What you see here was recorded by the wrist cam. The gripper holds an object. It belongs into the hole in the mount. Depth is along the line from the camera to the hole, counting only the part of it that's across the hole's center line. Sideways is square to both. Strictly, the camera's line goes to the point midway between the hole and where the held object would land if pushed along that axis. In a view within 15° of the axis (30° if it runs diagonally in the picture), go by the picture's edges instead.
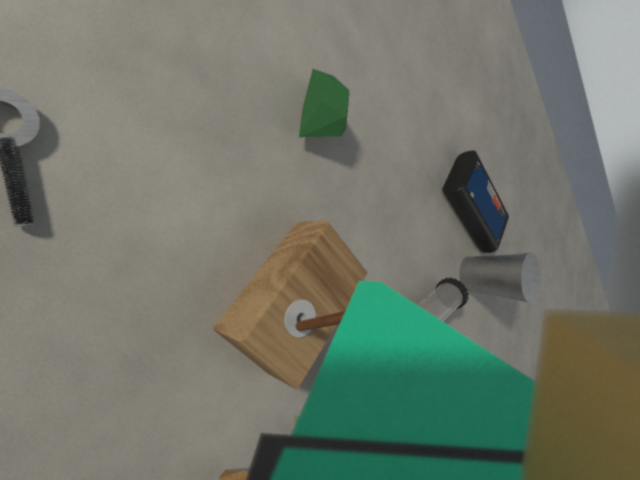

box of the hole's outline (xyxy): [296, 312, 305, 324]
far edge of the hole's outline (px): (305, 319)
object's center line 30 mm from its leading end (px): (341, 317)
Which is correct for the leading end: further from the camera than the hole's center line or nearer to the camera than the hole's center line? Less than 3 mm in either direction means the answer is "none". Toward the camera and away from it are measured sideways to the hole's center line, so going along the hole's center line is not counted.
none
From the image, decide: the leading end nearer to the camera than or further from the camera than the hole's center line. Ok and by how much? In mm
0 mm
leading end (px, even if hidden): (299, 326)
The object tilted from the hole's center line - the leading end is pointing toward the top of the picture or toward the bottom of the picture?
down
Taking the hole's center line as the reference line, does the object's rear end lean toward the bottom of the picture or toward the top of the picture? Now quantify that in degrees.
up, 15 degrees
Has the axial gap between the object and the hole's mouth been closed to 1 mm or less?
yes
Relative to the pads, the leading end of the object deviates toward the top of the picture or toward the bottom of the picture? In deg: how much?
down, 26 degrees
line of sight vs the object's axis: 33 degrees
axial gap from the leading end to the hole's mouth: 1 mm
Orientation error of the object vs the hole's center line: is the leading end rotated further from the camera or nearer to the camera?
further
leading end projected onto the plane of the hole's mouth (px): (298, 326)
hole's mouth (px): (301, 318)
